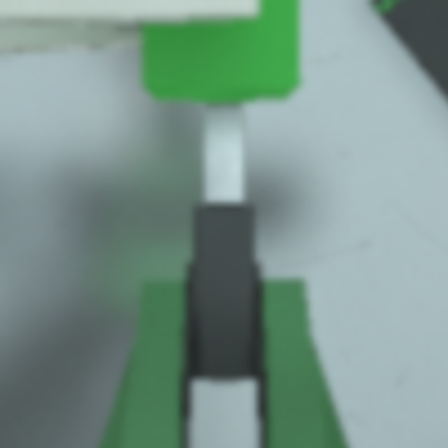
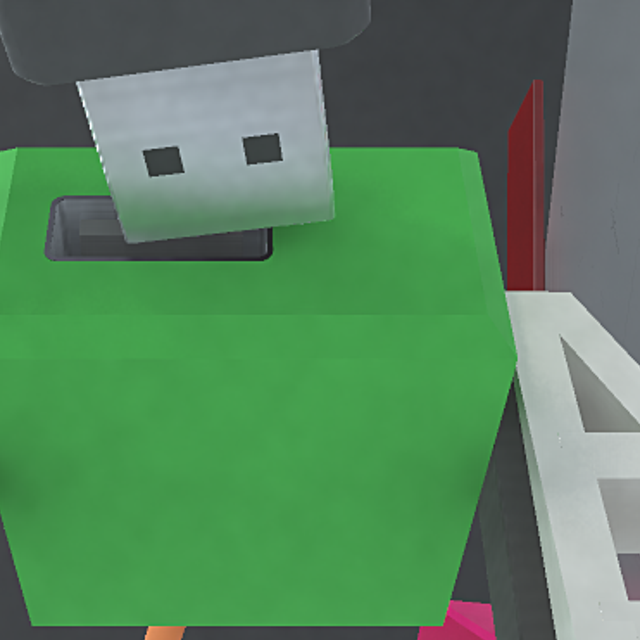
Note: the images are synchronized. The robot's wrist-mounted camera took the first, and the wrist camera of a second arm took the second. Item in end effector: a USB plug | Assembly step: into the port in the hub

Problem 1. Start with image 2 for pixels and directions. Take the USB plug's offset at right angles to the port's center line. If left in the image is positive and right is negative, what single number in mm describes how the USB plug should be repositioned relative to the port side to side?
+4.1 mm

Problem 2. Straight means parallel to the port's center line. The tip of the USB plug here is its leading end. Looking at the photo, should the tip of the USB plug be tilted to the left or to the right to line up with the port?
To the left.

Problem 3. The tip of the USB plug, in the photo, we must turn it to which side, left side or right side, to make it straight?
left

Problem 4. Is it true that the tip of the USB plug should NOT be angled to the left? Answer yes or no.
no
